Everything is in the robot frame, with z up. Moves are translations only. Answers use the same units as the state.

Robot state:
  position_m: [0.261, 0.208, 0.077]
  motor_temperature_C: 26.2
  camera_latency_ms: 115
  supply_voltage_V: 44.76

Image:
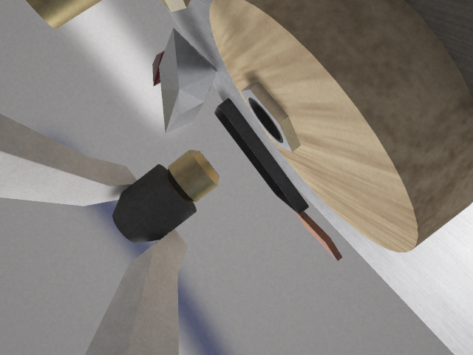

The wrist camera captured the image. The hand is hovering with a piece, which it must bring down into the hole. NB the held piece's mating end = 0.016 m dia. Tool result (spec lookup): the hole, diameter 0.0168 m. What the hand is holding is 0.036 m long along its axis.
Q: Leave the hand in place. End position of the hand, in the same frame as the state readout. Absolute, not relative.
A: [0.261, 0.208, 0.077]
